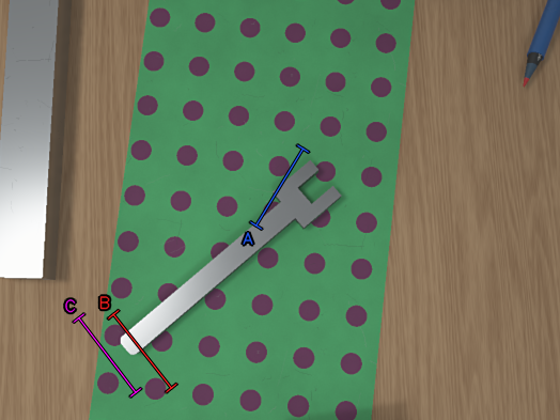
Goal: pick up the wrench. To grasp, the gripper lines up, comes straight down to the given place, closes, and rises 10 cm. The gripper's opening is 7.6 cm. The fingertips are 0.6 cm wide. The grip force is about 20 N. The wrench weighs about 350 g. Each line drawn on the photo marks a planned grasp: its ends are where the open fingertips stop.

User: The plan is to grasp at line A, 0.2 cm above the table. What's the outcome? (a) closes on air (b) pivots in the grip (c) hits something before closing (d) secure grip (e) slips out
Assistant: c
